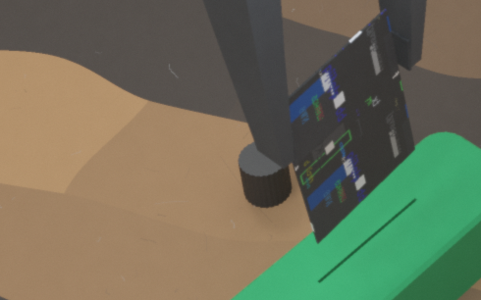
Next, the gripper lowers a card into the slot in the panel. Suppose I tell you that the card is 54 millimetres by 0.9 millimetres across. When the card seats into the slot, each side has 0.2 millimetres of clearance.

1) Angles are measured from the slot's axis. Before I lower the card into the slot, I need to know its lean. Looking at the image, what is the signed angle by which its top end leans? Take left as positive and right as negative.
4°

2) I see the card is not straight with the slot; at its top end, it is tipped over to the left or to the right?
It is tipped to the left.

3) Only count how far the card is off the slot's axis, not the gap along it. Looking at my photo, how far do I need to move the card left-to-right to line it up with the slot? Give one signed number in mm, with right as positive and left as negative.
-1.4 mm

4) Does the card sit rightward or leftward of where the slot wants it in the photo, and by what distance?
Rightward, 1.4 mm

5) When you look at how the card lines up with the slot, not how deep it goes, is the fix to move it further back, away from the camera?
No

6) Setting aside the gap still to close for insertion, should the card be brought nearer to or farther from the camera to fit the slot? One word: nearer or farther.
nearer

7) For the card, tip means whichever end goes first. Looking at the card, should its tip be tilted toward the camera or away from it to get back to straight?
toward
